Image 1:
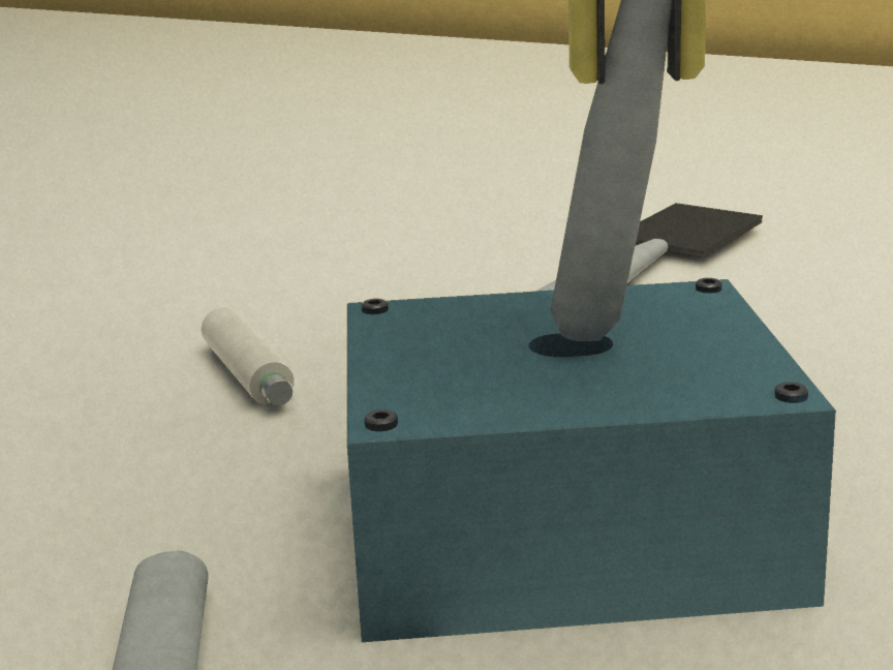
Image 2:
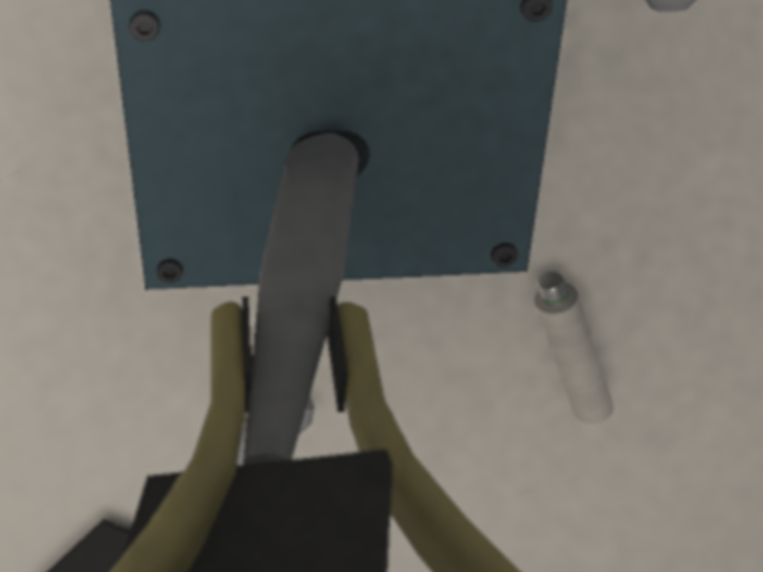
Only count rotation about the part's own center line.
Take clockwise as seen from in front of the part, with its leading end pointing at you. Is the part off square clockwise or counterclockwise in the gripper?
clockwise

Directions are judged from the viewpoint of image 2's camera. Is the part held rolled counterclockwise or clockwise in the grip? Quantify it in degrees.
21 degrees counterclockwise

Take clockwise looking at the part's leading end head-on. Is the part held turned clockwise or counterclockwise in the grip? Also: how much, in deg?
21 degrees clockwise

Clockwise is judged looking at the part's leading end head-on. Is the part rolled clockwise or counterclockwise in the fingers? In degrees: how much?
21 degrees clockwise
